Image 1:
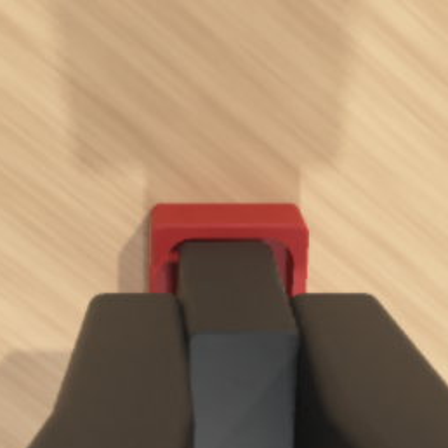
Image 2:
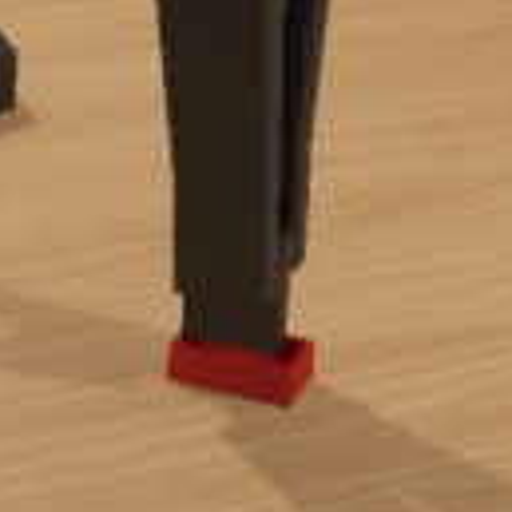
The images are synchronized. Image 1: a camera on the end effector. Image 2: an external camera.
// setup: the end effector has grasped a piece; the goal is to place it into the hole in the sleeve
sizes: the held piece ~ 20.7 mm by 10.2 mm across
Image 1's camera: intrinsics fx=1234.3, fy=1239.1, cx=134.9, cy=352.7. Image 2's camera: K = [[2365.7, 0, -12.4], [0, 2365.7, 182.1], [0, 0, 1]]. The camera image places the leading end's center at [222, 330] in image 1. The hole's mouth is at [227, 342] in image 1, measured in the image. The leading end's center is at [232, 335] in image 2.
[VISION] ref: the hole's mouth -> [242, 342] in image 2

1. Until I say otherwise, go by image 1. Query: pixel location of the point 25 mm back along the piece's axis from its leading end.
[239, 429]

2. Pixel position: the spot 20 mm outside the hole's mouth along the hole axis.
[240, 419]

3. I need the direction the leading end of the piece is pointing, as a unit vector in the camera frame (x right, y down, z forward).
[0.00, -0.39, 0.92]

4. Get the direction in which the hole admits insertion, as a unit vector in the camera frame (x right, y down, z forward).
[0.00, -0.39, 0.92]

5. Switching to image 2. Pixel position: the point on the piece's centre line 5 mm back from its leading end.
[234, 314]

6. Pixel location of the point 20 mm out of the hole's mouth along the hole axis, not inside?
[249, 257]

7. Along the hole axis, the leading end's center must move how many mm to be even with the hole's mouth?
1.4 mm

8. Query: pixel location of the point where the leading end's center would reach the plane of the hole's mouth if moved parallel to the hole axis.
[232, 341]

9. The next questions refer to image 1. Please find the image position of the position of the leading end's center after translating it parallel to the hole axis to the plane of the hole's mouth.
[221, 325]
